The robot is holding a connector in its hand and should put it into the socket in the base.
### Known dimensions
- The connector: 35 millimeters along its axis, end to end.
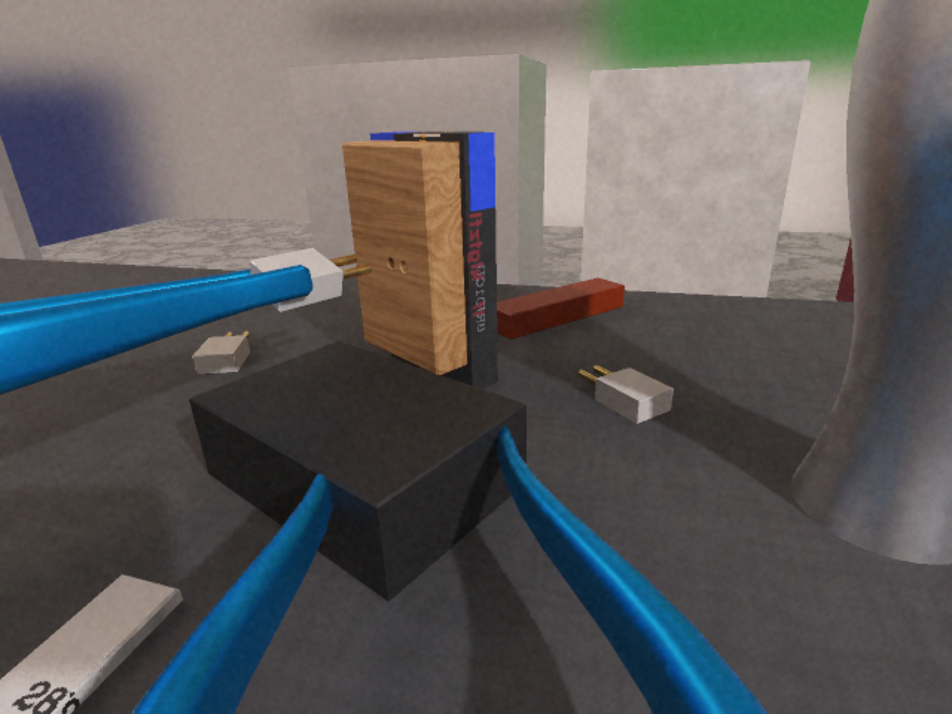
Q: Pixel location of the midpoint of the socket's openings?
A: [396, 265]

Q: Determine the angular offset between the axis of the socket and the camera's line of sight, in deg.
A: 56.5 deg

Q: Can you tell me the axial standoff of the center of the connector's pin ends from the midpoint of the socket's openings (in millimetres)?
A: 16.6 mm

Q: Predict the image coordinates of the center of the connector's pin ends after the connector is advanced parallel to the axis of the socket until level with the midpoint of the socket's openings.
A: [400, 254]

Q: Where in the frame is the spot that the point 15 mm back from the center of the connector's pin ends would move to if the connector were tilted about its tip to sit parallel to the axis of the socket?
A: [321, 272]

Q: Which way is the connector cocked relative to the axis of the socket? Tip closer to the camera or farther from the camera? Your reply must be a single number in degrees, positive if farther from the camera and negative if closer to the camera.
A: 3.4

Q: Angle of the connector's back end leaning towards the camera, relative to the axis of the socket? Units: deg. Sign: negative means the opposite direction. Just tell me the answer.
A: 3.4

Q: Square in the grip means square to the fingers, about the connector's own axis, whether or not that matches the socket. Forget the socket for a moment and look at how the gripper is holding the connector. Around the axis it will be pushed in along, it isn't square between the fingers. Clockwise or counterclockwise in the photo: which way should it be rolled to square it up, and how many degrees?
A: counterclockwise, 27.0 degrees

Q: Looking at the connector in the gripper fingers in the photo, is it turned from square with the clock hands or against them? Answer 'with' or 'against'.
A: with

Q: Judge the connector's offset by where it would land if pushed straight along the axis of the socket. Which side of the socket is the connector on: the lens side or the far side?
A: the lens side

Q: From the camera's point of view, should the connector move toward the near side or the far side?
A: Toward the far side.

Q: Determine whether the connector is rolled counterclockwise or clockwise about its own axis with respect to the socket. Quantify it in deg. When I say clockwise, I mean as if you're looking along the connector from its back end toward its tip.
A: clockwise, 17.3 deg

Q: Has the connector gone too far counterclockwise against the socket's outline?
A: No
